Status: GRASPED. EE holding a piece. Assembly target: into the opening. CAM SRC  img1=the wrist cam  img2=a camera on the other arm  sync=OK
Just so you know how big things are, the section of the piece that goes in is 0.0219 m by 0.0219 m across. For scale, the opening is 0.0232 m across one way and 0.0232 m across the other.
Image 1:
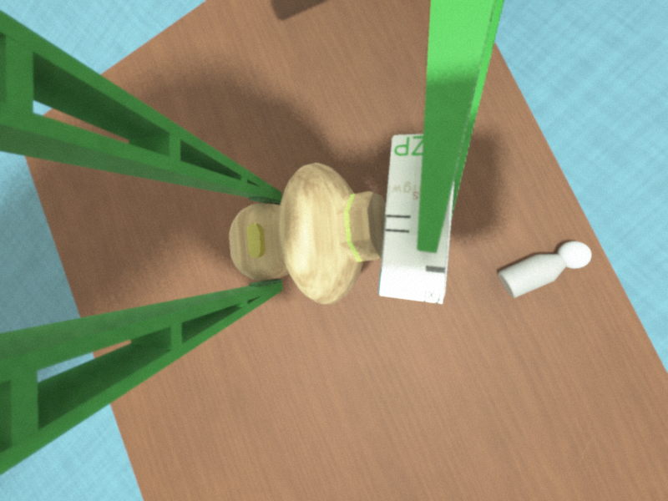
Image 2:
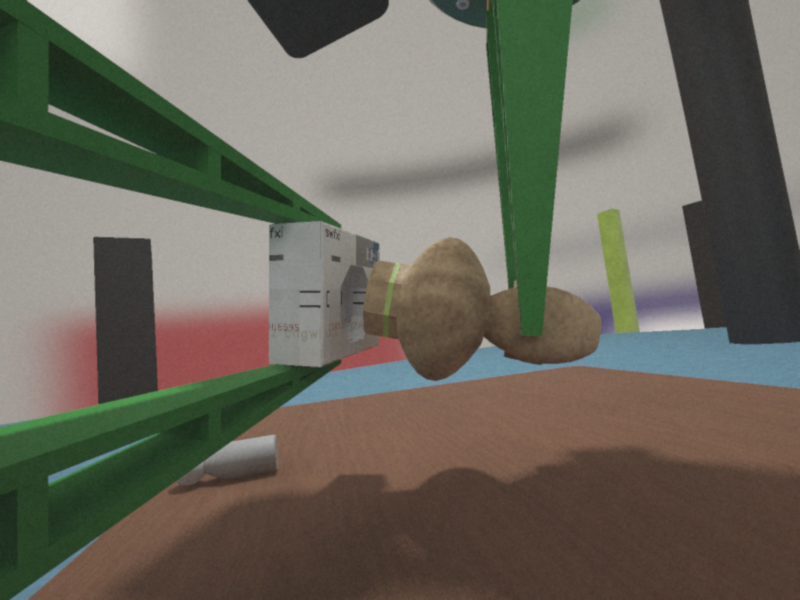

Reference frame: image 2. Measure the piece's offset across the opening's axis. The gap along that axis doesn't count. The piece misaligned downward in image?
No

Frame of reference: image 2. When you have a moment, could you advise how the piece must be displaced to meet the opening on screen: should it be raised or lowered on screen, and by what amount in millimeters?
Lowered, 2 mm

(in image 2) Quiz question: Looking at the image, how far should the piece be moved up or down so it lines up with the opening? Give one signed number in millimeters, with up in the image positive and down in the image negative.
-2 mm

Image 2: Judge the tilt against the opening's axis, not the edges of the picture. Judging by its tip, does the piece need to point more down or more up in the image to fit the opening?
down

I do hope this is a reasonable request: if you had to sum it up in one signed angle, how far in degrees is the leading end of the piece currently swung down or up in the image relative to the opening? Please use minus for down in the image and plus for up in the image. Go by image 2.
+8.9°

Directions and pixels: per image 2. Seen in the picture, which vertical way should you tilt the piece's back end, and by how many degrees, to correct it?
Up, 8.9°

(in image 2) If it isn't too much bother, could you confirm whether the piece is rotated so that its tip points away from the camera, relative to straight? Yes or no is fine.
No

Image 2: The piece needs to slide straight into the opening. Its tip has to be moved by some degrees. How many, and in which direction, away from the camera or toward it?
9.9 degrees, away from the camera.
